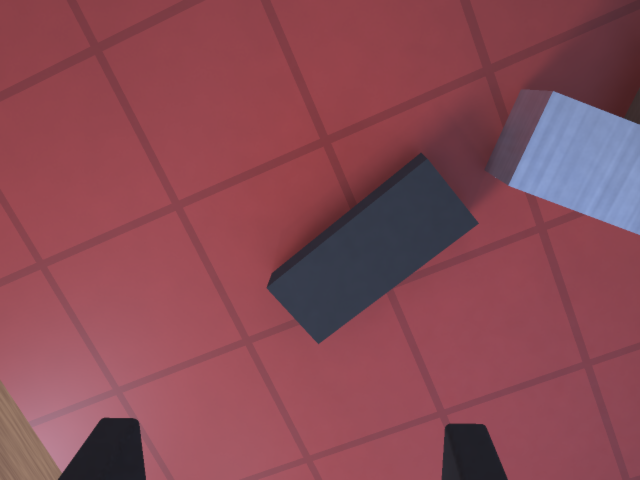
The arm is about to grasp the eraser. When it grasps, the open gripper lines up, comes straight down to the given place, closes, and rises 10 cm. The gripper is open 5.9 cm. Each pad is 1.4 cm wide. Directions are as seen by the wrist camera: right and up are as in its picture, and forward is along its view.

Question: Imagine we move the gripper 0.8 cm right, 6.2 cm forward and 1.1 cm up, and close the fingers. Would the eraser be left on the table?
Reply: Yes
